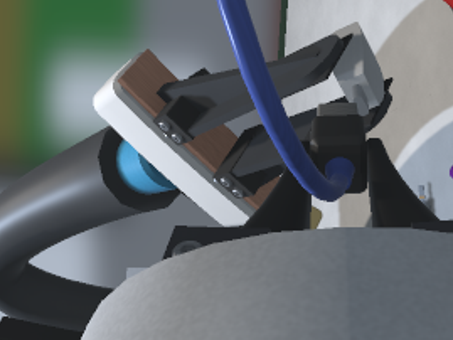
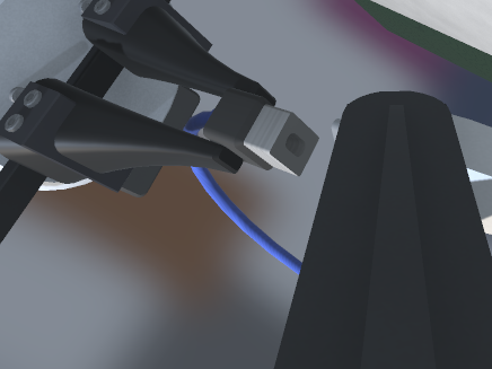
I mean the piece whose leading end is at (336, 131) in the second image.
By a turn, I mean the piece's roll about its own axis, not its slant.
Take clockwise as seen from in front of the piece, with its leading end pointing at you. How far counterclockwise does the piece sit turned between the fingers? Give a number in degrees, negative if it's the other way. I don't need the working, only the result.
-15.0
